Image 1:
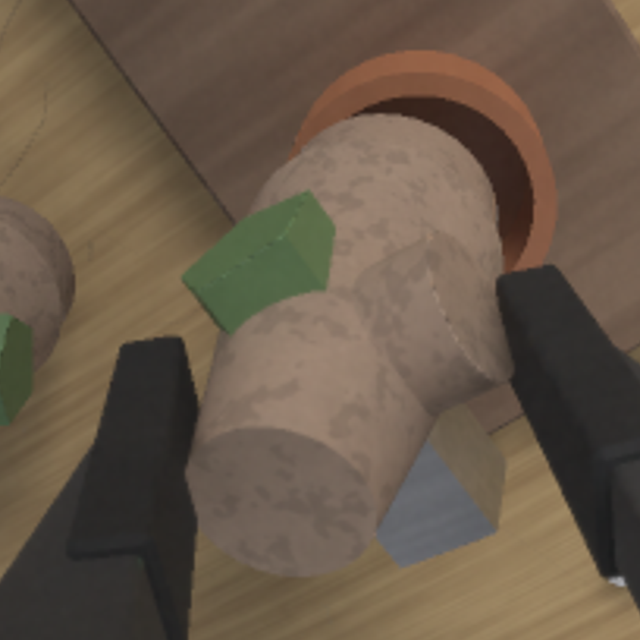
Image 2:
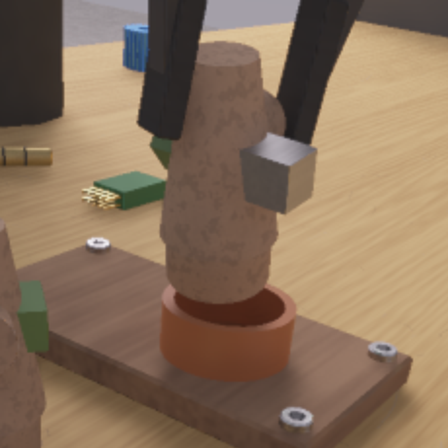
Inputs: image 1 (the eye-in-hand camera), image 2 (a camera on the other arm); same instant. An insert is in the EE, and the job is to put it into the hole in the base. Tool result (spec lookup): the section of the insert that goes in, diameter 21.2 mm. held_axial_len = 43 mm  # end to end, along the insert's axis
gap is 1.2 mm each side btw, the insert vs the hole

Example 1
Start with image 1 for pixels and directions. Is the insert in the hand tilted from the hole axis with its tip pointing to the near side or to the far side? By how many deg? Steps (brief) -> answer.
Tip at (389, 213)
30 mm back along its center line: (322, 391)
If it were straight, that would be at (373, 352)
The difference has a component of 46.1 px to the far side
At about 12.24 px/mm, that's 46.1 / 12.24 = 3.8 mm
Its tail end leans asin(3.8 / 30) = 7° that way, so its tip points to the near side
So: 7° to the near side
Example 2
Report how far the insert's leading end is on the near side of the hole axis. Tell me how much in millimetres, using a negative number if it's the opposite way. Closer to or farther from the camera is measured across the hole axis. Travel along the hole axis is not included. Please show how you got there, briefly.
Image 1: tip at (389, 213), hole at (418, 209)
Image 2: tip at (217, 276), hole at (229, 301)
Let g be the gap along the axis, d the offset away from image 1's camera, and s the offset to the right in image 1
s ≈ -2.8 mm
In image 1 it looks 0.4 mm out along the axis: 0.33 g + 0.94 d + 0.04 s = 0.4
In image 2 it looks 4.8 mm out along the axis: 0.91 g - 0.38 d + 0.14 s = 4.8
Solving: g = 5.2 mm, d = -1.3 mm
So: 1.3
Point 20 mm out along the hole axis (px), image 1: (415, 287)
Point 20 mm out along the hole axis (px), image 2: (240, 206)
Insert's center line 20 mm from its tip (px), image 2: (219, 183)
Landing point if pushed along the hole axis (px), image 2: (215, 299)
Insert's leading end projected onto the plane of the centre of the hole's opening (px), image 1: (391, 196)
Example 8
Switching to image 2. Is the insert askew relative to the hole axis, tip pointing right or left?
Right
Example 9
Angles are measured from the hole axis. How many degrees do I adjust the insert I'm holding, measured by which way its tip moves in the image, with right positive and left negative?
-4°
